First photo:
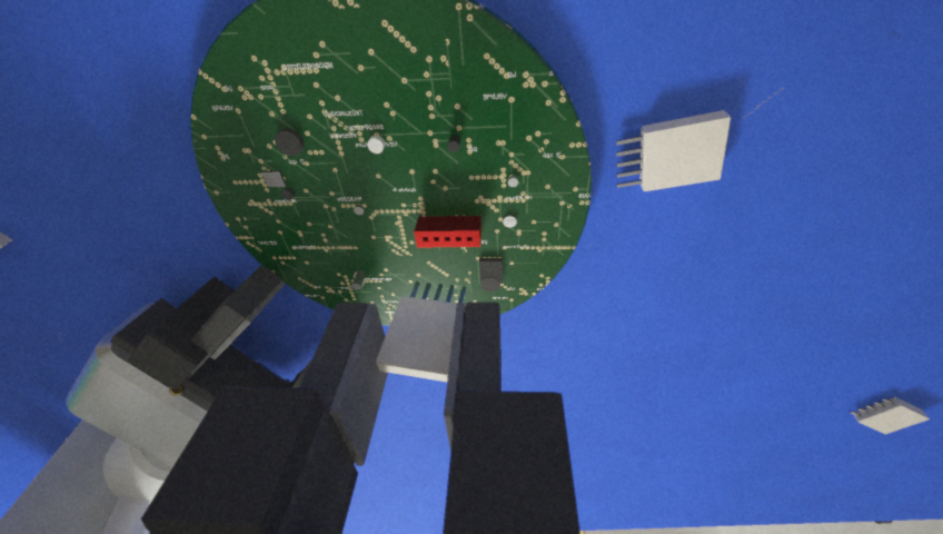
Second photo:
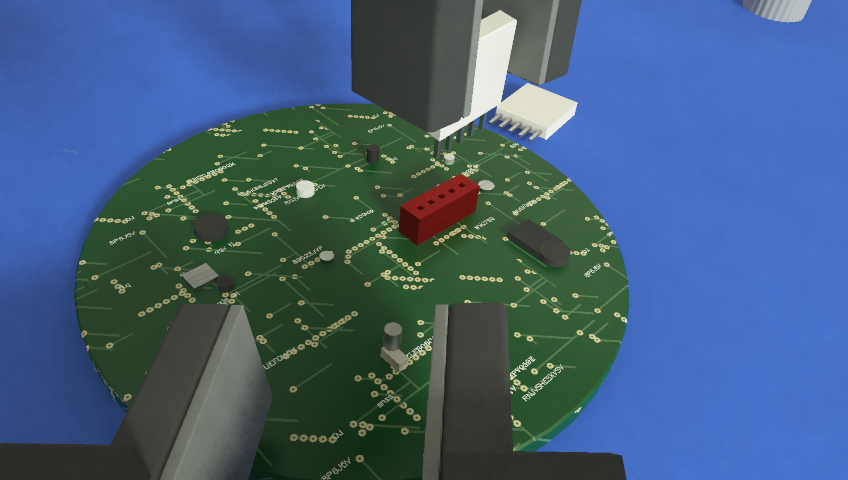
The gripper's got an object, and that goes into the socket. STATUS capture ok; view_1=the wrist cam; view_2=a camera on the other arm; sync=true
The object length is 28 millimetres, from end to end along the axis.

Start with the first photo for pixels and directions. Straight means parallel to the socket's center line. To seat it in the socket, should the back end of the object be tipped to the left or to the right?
right
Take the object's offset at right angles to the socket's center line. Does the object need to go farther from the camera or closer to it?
Closer to the camera, by 3.3 mm.
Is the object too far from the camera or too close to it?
Too far from the camera, by 3.3 mm.
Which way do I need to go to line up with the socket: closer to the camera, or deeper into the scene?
Closer to the camera.
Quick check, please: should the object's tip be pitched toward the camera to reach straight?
No
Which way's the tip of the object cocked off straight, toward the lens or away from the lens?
Toward
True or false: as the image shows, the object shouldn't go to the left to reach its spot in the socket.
False
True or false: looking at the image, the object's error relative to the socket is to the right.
True
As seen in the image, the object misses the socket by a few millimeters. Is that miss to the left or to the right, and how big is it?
To the right, 0.7 mm
